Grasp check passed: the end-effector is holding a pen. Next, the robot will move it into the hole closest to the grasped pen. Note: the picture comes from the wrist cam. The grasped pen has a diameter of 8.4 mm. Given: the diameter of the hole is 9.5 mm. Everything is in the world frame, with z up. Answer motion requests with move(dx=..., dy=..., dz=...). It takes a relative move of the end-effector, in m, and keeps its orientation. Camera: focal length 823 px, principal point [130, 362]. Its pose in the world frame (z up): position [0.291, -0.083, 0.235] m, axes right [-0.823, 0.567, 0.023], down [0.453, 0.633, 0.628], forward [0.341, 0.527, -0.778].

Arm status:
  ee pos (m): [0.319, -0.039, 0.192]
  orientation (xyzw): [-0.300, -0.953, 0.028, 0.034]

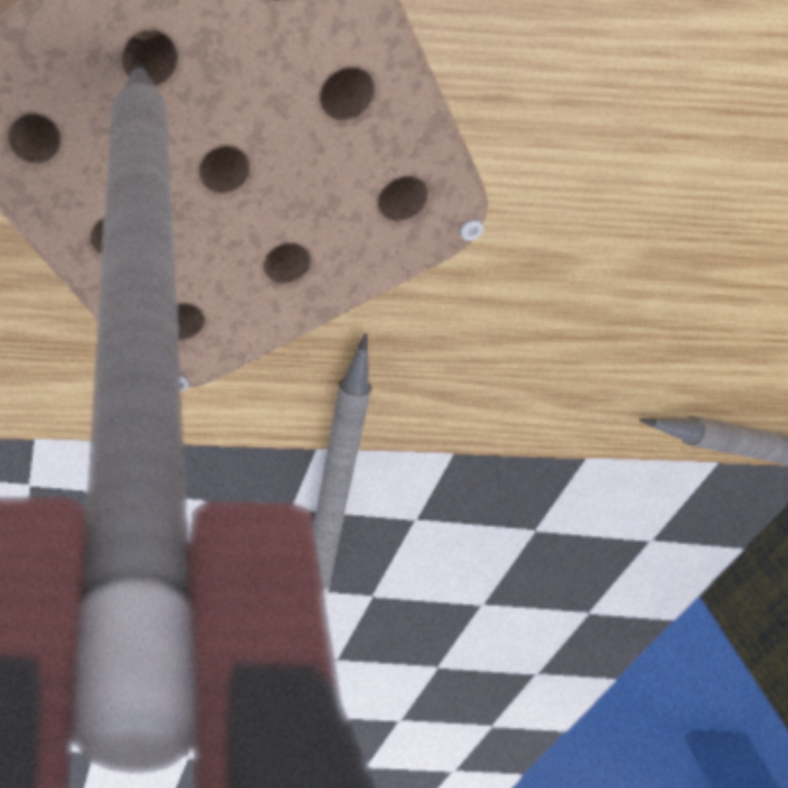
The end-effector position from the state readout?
[0.319, -0.039, 0.192]
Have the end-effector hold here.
move(dx=0.000, dy=0.000, dz=0.000)
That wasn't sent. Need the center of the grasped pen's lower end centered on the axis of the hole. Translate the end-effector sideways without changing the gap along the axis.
move(dx=-0.001, dy=0.001, dz=0.000)
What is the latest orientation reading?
[-0.300, -0.953, 0.028, 0.034]
